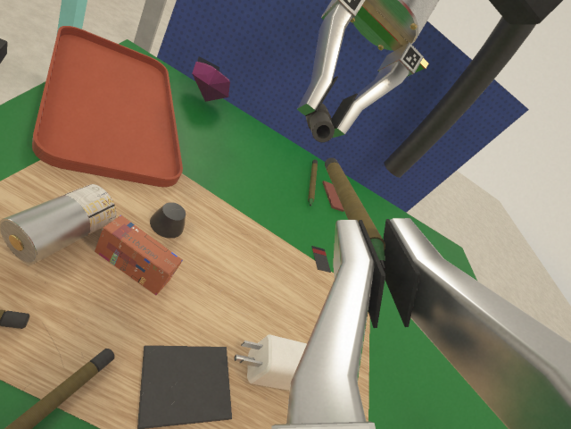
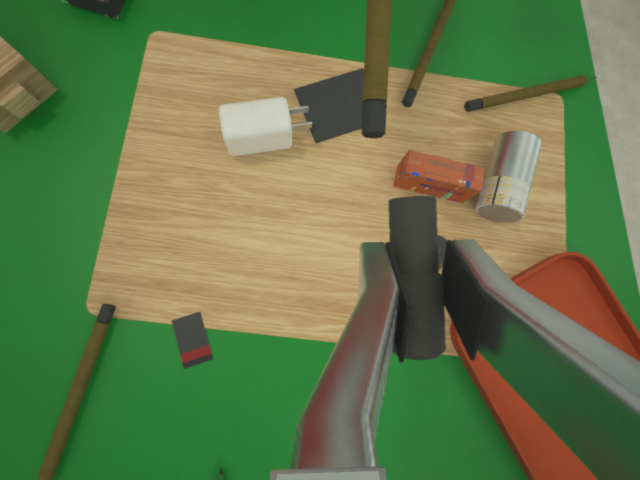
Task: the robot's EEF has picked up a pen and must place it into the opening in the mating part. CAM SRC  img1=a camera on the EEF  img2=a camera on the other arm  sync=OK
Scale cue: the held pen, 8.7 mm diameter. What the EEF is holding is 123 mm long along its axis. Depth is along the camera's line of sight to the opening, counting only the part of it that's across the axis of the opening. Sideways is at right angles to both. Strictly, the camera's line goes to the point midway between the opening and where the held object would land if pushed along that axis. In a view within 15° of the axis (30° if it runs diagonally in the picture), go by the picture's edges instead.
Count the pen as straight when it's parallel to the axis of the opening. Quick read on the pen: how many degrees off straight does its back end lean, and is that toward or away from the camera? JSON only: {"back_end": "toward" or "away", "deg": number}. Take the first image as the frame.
{"back_end": "toward", "deg": 6}
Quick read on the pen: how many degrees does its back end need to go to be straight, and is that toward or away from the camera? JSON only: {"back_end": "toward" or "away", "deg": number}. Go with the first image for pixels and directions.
{"back_end": "away", "deg": 6}
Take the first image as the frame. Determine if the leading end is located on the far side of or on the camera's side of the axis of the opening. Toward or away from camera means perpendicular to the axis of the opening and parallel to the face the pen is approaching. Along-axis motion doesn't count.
far side
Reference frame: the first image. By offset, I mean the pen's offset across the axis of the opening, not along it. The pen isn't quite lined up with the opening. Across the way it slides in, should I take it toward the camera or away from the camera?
toward
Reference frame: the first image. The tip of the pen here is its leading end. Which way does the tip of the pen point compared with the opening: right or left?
Left
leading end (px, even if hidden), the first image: (331, 163)
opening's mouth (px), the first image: (323, 131)
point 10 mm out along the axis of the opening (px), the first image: (325, 136)
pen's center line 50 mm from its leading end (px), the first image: (344, 190)
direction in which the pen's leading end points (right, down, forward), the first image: [-0.02, -0.42, 0.91]
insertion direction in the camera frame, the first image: [-0.02, -0.52, 0.86]
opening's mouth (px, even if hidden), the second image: (411, 198)
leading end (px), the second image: (373, 136)
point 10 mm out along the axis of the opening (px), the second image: (411, 169)
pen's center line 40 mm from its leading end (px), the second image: (378, 21)
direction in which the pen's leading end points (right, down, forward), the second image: [-0.03, 1.00, 0.08]
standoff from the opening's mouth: 24.1 mm
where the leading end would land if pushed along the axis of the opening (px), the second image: (375, 202)
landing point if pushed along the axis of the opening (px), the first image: (326, 150)
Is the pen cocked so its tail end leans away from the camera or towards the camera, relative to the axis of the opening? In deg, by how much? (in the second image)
towards, 4°
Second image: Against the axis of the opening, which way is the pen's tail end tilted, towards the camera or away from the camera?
towards
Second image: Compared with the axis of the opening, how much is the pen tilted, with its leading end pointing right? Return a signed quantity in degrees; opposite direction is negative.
-5
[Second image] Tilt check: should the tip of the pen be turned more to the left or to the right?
right
